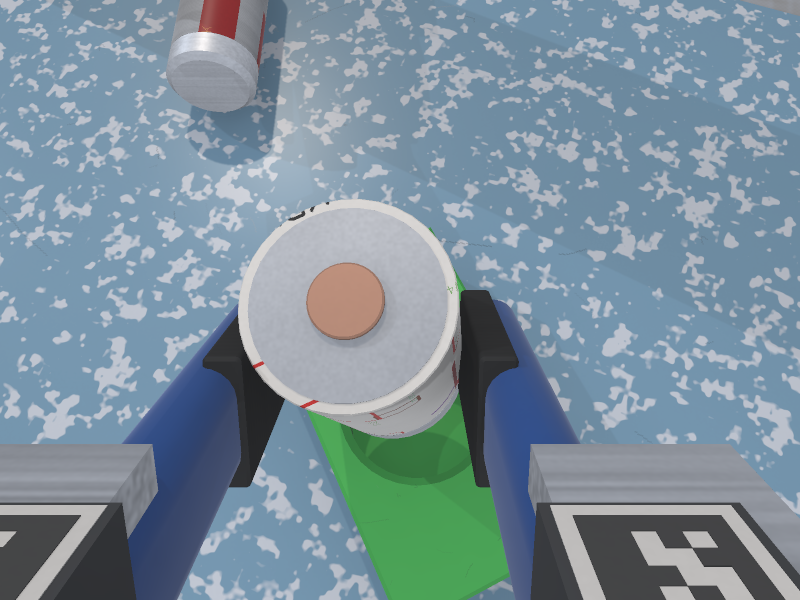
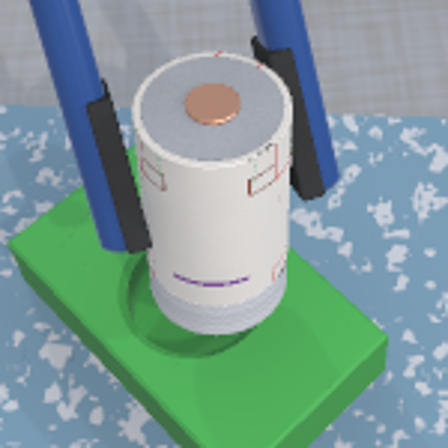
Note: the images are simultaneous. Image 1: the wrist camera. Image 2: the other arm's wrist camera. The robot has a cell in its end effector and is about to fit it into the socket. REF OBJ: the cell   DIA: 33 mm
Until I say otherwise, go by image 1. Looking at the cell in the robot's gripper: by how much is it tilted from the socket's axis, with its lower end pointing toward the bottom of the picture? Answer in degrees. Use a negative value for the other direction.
-8
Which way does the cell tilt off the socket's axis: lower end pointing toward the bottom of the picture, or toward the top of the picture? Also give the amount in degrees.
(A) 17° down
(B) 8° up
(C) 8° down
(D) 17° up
B
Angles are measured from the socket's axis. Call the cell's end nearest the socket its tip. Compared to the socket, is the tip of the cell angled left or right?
Right.
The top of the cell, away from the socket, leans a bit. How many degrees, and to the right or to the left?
5° to the left
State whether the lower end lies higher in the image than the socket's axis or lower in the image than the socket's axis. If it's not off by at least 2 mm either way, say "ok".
higher
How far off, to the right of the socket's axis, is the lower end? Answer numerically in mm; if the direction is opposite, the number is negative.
-5.7
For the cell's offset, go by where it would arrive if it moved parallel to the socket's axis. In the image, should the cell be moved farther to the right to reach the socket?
Yes
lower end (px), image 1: (393, 367)
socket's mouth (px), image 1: (416, 405)
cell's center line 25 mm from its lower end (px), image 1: (378, 347)
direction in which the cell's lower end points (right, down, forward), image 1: [0.10, 0.26, 0.96]
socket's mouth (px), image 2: (194, 286)
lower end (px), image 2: (219, 277)
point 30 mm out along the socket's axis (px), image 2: (182, 229)
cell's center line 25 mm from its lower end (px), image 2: (216, 214)
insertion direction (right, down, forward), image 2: [-0.01, 0.58, 0.81]
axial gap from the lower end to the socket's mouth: 12.6 mm
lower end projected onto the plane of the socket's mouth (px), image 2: (222, 299)
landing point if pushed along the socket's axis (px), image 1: (393, 381)
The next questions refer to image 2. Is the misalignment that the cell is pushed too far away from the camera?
No
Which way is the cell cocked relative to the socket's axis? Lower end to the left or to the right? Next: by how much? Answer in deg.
left, 5°
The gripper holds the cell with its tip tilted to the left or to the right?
The tip is tilted to the left.
